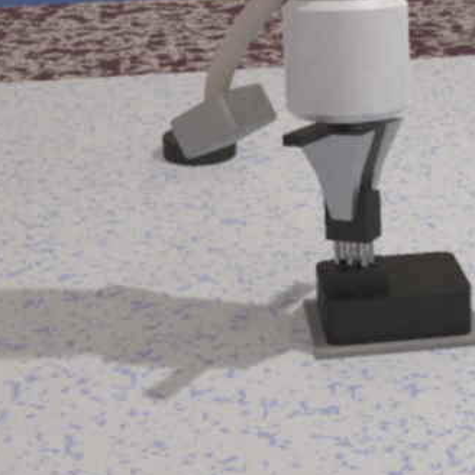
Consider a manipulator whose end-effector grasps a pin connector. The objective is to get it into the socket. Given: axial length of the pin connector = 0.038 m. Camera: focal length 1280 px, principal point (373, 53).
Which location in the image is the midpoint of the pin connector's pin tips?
(354, 262)
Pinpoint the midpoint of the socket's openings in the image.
(358, 263)
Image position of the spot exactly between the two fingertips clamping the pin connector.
(352, 214)
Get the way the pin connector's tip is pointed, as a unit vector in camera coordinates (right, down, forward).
[0.03, 0.99, 0.12]
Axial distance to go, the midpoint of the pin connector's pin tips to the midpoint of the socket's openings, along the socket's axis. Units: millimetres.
2.8 mm
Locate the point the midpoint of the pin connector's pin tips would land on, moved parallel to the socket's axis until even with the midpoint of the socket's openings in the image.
(354, 267)
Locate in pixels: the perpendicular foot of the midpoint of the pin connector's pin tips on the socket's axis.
(358, 258)
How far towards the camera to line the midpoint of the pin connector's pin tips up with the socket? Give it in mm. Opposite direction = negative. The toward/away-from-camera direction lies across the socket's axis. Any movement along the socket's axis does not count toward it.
-4.3
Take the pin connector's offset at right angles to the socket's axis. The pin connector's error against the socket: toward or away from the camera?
Toward
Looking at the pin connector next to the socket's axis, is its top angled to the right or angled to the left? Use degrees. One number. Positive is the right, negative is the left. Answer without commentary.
-1
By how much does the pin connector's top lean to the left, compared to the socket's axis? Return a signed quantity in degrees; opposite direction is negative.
1
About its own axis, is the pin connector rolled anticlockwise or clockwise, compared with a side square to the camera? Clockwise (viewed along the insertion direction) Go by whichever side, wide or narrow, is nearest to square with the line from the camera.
clockwise
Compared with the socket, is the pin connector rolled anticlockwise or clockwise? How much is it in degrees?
34° clockwise
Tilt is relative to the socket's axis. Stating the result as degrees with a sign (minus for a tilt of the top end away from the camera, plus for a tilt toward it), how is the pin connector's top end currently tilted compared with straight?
-7°
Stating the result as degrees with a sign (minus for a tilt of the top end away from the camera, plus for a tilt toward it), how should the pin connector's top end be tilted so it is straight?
+7°
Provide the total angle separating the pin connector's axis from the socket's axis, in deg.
7
